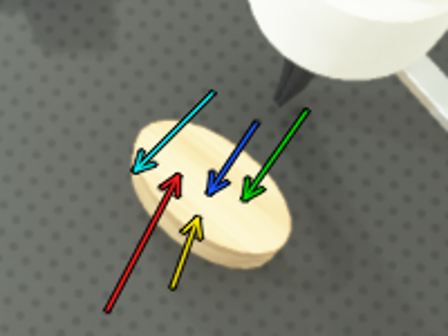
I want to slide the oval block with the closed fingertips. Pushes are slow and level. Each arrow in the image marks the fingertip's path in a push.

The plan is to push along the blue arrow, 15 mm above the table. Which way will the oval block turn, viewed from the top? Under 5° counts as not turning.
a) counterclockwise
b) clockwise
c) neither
c
